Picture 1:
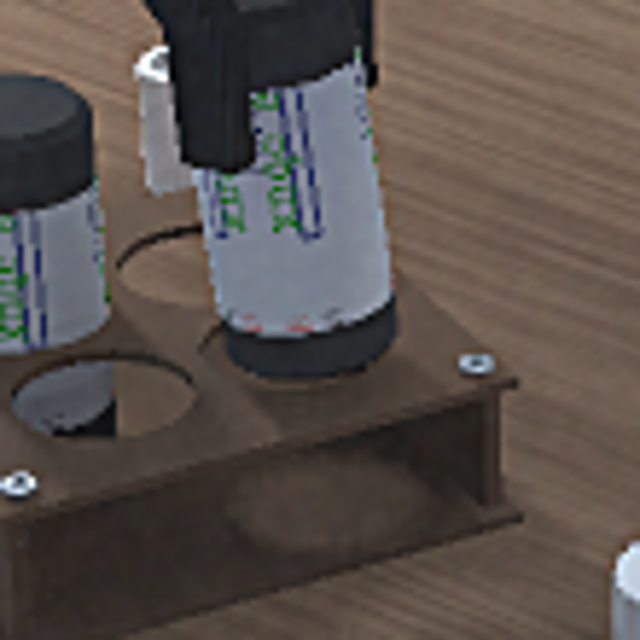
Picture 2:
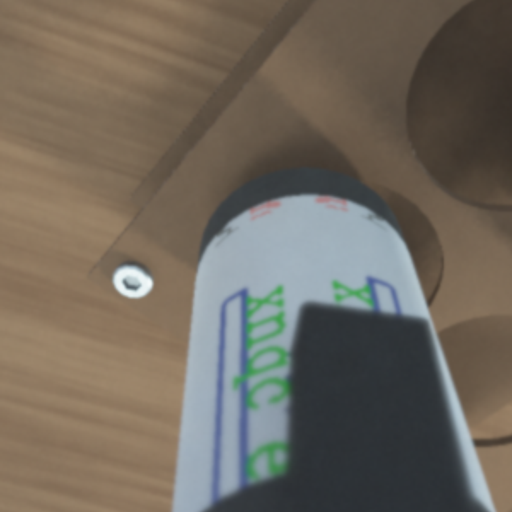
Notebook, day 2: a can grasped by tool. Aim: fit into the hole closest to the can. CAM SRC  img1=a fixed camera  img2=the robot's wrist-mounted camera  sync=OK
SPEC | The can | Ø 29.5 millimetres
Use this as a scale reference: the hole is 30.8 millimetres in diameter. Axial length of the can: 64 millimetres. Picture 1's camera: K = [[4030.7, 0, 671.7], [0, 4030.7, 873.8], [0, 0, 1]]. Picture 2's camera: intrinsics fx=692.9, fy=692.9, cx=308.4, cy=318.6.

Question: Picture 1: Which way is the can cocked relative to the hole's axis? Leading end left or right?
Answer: right
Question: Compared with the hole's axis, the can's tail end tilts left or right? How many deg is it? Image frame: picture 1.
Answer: left, 6°
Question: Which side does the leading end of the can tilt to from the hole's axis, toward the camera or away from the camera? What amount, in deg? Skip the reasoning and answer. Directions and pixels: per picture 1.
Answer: toward, 4°
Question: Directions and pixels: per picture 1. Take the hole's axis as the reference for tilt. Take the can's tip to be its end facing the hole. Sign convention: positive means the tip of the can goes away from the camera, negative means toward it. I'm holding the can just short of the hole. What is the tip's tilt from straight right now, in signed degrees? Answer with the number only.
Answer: -4
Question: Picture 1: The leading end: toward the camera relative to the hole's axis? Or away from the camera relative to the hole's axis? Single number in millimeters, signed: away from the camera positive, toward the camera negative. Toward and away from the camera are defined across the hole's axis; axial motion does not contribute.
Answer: -7
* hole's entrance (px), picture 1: x=291, y=345
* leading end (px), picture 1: x=313, y=349
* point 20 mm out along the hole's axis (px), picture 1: x=286, y=239
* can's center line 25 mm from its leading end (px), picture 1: x=292, y=211
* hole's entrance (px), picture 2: x=342, y=270
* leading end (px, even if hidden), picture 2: x=301, y=253
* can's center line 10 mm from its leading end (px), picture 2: x=305, y=294
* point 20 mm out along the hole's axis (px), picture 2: x=340, y=354
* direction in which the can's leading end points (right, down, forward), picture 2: [-0.07, -0.62, 0.78]
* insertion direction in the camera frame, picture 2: [0.05, -0.61, 0.79]
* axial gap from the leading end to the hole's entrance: 3 mm
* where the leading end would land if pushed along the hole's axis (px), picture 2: x=302, y=243
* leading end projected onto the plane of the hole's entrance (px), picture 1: x=314, y=364
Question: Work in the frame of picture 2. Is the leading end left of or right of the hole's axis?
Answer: left
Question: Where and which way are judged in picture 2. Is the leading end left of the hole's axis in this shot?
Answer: yes
